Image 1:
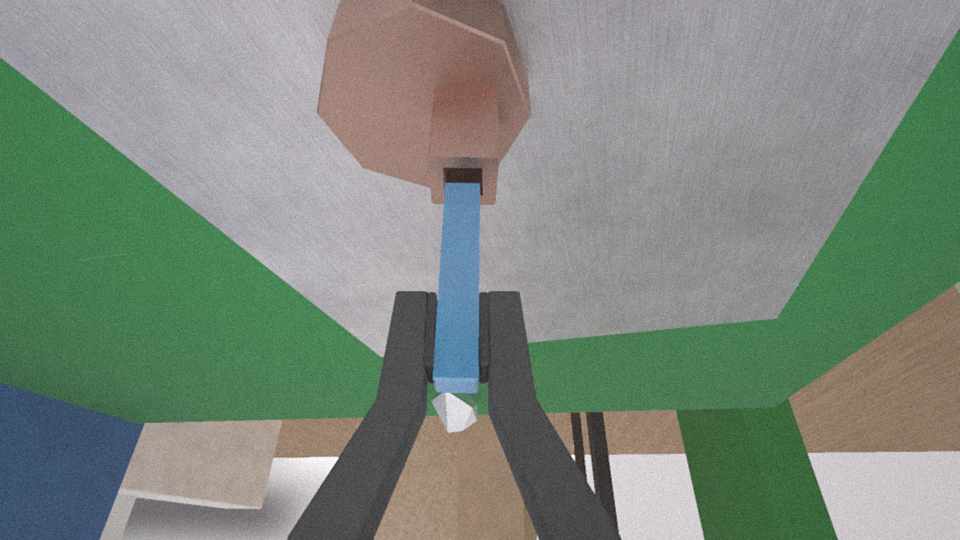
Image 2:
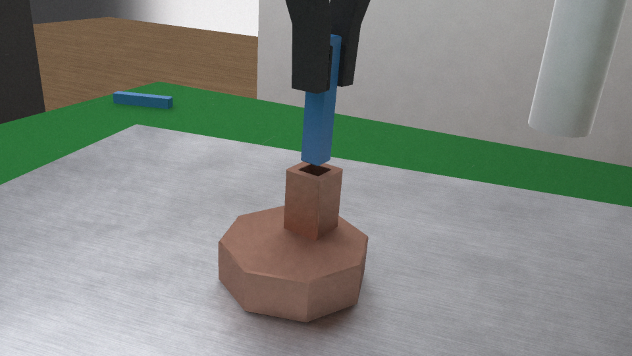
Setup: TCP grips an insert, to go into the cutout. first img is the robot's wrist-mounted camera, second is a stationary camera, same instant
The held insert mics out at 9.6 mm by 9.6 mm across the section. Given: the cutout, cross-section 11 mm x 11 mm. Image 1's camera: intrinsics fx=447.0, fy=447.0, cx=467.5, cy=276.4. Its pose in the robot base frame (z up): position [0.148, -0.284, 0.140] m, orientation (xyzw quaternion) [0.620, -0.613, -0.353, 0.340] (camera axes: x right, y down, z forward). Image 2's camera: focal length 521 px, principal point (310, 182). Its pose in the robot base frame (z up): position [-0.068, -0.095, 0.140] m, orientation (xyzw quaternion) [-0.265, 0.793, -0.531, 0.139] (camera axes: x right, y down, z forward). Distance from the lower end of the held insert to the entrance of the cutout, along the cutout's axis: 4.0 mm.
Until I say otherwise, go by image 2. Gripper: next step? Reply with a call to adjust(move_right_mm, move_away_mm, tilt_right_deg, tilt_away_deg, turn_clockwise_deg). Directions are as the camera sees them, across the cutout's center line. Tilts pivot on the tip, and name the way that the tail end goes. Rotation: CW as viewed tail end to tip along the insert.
adjust(0.0, 0.1, -1, 0, 0)
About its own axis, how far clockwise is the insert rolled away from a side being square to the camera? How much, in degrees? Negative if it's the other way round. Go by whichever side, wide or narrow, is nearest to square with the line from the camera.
32
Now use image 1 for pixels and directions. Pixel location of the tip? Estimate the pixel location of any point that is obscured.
(462, 193)
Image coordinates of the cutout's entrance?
(463, 182)
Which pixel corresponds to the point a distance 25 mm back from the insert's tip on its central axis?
(460, 268)
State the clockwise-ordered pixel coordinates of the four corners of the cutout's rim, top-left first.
(443, 168), (482, 168), (481, 195), (445, 195)
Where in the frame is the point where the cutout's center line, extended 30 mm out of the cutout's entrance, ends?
(460, 270)
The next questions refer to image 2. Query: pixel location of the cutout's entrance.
(314, 169)
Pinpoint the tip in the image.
(315, 161)
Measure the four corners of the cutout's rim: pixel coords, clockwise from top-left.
(298, 169), (311, 163), (331, 169), (318, 176)
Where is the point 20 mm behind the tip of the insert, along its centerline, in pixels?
(318, 118)
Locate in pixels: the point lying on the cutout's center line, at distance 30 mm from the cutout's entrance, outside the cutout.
(319, 105)
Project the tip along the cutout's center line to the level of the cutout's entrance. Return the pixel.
(314, 169)
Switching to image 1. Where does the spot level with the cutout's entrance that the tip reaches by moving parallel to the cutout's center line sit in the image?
(463, 182)
